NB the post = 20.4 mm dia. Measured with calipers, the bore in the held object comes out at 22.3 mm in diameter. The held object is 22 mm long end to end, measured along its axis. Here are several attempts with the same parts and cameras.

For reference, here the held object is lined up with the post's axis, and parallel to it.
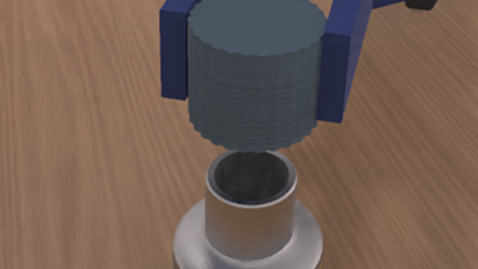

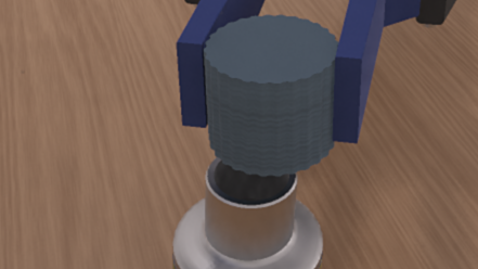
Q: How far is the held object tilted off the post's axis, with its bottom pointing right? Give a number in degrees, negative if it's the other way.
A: 3
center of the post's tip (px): (251, 174)
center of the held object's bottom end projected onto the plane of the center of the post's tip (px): (270, 170)
